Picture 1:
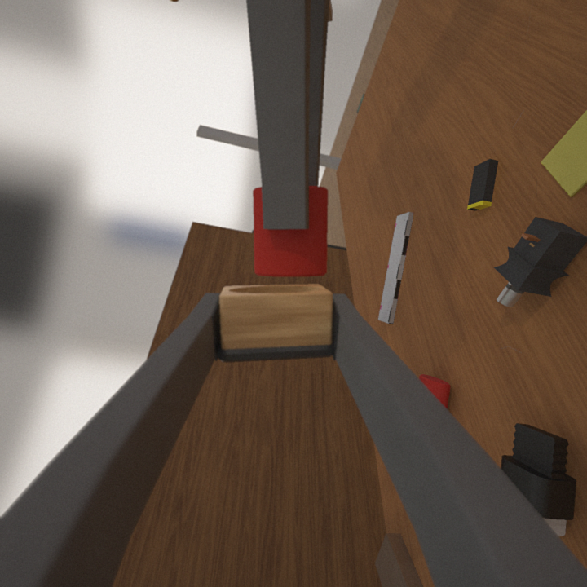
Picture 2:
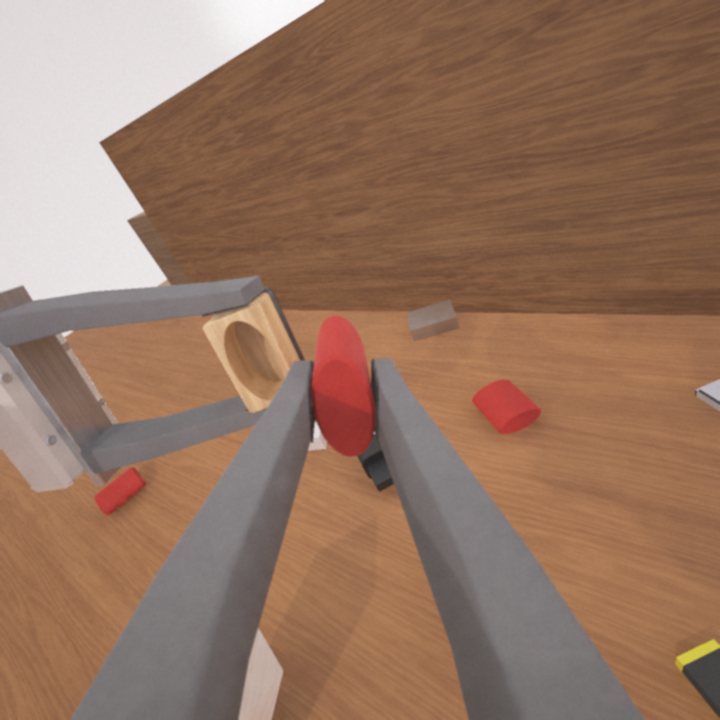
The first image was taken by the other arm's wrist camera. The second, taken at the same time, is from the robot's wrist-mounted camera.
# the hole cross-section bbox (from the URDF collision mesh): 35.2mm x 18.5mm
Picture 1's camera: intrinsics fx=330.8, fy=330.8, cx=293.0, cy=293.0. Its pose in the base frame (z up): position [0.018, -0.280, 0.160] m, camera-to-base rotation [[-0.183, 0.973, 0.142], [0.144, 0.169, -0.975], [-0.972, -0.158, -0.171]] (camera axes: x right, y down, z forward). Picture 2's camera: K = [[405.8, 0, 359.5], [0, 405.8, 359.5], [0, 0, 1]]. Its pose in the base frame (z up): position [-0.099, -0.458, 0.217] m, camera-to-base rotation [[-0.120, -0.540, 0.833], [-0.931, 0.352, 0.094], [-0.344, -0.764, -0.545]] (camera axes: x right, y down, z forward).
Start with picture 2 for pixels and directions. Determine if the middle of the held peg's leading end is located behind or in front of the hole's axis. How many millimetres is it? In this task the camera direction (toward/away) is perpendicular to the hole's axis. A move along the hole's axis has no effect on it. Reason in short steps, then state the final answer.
Picture 2: leading end at (342, 357), hole at (254, 362)
Picture 1: leading end at (290, 274), hole at (275, 289)
Let g be the gap along the axis, d the offset away from picture 2's camera, and s the offset to the right in picture 2
s ≈ 32.1 mm
In picture 2 it looks -15.1 mm out along the axis: 0.43 g + 0.88 d - 0.21 s = -15.1
In picture 1 it looks 6.9 mm out along the axis: 0.99 g - 0.08 d + 0.14 s = 6.9
Solving: g = 1.6 mm, d = -10.3 mm
Answer: In front, 10.3 mm

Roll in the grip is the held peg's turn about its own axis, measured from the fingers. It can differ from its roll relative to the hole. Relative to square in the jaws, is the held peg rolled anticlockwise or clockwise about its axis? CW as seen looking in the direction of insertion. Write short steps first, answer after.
Across its leading end, its midline runs from (321, 361) to (362, 354)
Square in the fingers, that would run from (321, 358) to (362, 357)
So it's rolled about 9° anticlockwise
Answer: Anticlockwise

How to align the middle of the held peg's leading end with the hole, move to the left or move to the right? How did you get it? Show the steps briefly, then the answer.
Leading end at (342, 357), hole at (254, 362)
Gap along the axis ≈ 1.7 mm
Pushed straight in, it lands at (342, 356)
Its miss has a component of 84.1 px to the right
Scale that way ≈ 2.62 px/mm
Offset = 84.1 / 2.62 = 32.1 mm
Answer: Left

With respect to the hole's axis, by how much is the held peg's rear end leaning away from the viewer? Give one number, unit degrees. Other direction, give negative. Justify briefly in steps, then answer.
If it were straight, the held peg would be seen about 23° from end-on
It's seen about 22° from end-on
Its rear end leans 23 - 22 = 1° toward the viewer, so its leading end points away from the viewer
Answer: -1

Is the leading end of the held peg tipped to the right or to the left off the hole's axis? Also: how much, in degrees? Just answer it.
0°

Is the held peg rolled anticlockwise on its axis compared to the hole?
No

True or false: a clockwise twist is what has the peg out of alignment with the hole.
True
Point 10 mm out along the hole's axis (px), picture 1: (274, 263)
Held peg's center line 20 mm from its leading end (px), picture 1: (290, 232)
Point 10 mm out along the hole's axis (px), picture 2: (249, 373)
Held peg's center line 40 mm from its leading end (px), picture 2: (344, 409)
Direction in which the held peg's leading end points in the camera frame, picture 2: [-0.06, -0.39, 0.92]
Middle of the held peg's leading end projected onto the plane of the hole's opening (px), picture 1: (290, 278)
